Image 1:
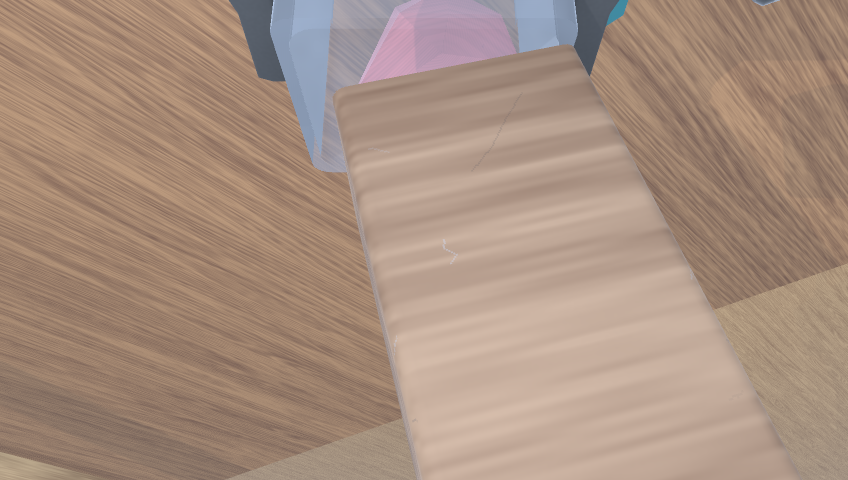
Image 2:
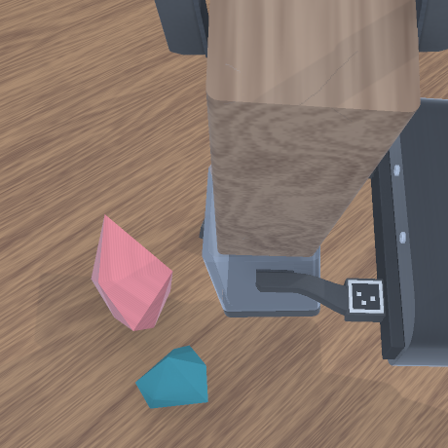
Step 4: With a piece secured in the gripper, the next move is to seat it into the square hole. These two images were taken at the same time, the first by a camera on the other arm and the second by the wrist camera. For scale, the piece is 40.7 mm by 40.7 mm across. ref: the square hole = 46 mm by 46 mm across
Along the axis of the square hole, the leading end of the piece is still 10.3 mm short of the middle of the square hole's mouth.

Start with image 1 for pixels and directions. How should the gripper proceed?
Tilt the piece's rear end 14° left and 8° farther from the camera, pivoting on its leading end. Shift the piece 6 mm left and 3 mm farther from the camera. Then push it straight in.

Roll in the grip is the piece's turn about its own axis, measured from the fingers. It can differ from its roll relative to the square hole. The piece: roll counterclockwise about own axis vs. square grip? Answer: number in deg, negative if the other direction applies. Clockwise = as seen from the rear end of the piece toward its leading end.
-1

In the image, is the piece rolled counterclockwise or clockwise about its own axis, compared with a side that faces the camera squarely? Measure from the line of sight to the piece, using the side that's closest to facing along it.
clockwise
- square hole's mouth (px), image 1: [424, 109]
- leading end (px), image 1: [453, 146]
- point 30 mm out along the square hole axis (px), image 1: [424, 251]
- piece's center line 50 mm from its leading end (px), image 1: [543, 404]
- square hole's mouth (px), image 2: [262, 209]
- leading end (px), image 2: [267, 208]
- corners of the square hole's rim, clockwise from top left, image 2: [213, 166], [313, 165], [315, 255], [207, 257]
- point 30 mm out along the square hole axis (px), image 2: [256, 172]
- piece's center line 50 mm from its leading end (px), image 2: [276, 171]
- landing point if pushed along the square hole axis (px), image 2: [269, 220]
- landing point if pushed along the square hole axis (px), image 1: [452, 100]

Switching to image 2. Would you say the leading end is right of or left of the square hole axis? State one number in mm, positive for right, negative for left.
2

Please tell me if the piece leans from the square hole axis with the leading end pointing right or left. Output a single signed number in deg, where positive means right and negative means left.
-6

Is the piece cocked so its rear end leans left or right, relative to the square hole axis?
right
